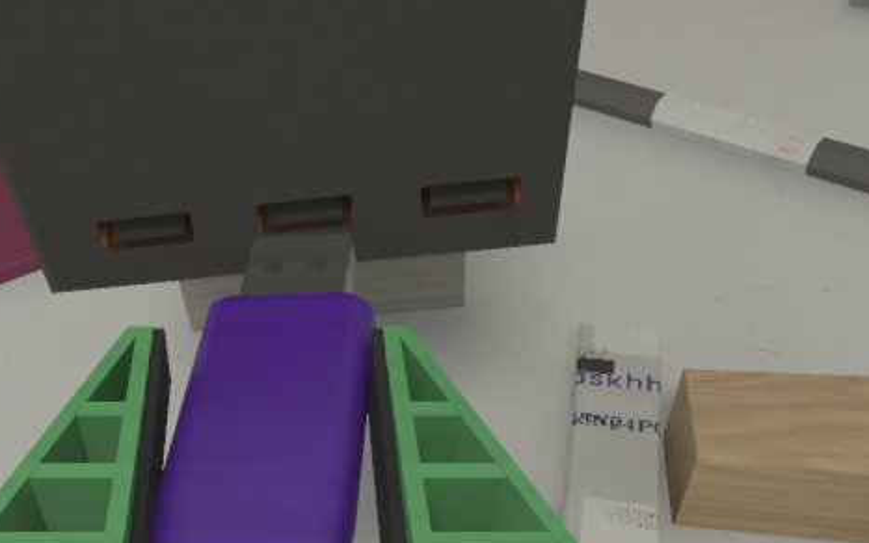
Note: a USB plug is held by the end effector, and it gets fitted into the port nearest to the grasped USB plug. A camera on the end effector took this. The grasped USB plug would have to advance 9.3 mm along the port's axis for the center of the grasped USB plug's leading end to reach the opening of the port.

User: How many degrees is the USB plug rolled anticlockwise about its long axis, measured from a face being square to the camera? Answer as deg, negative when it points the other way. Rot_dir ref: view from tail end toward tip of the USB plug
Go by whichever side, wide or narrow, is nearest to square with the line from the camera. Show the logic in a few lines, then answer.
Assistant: Across its tip, its midline runs from x=256, y=251 to x=354, y=247
Square to the camera, that would run from x=256, y=239 to x=353, y=258
So it's rolled about 17° anticlockwise
=> 17
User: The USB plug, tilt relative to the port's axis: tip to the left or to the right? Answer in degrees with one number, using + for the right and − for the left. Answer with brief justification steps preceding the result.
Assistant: Tip at x=305, y=249
30 mm back along its center line: x=267, y=445
If it were straight, that would be at x=312, y=444
The difference has a component of 45.1 px to the left
At about 10.18 px/mm, that's 45.1 / 10.18 = 4.4 mm
Its tail end leans asin(4.4 / 30) = 8° that way, so its tip points to the right
=> 8
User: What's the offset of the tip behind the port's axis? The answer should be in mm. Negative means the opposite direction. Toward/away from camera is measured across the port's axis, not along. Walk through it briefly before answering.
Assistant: Tip at x=305, y=249, port at x=305, y=215
Gap along the axis ≈ 9.3 mm
Pushed straight in, it lands at x=303, y=202
Its miss has a component of 12.3 px toward the viewer
Scale that way ≈ 6.33 px/mm
Offset = 12.3 / 6.33 = 1.9 mm
=> -1.9
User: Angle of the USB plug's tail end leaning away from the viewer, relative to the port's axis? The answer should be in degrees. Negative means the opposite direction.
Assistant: 1
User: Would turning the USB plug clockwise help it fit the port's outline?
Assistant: Yes.
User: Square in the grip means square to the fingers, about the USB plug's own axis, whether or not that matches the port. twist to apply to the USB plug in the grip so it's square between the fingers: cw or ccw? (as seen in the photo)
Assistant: cw
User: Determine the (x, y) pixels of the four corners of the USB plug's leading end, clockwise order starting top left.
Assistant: x=253, y=236, x=352, y=232, x=356, y=261, x=260, y=265
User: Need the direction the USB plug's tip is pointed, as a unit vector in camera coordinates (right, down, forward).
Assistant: [0.15, -0.74, 0.66]
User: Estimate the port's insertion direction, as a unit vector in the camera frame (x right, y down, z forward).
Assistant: [0.00, -0.73, 0.68]
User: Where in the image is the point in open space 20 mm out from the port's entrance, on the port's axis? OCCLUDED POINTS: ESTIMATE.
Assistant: x=309, y=322
